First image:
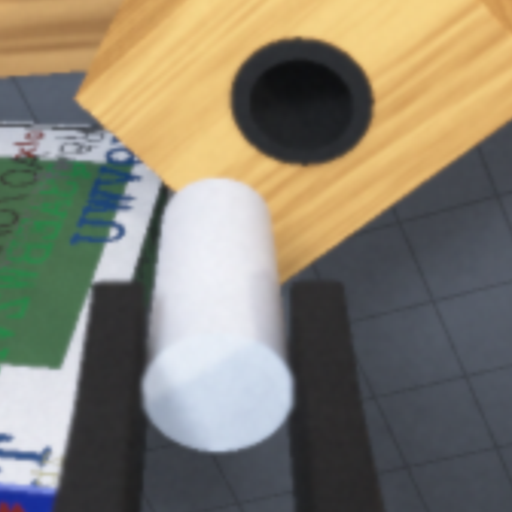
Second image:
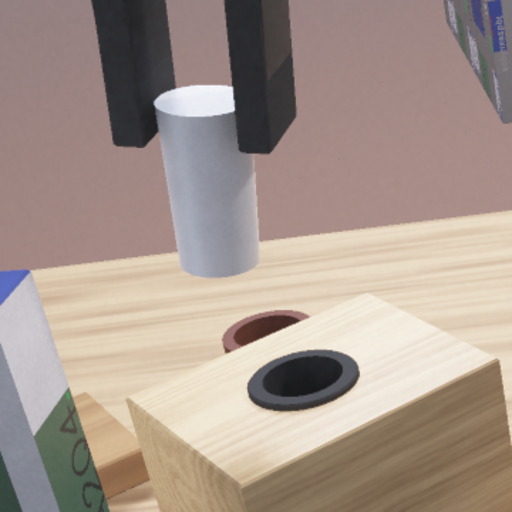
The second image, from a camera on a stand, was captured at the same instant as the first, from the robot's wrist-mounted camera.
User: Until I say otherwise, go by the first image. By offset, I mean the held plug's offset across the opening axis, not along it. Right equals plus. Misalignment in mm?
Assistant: -9.4 mm
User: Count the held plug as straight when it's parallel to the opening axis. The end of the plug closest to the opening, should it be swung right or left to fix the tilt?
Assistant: It should be swung right.
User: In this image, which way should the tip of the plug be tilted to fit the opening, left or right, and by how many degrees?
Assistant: Right, 7 degrees
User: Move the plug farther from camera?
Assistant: No
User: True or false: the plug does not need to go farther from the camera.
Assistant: True
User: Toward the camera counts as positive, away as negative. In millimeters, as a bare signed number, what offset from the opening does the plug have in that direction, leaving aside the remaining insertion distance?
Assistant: -4.8
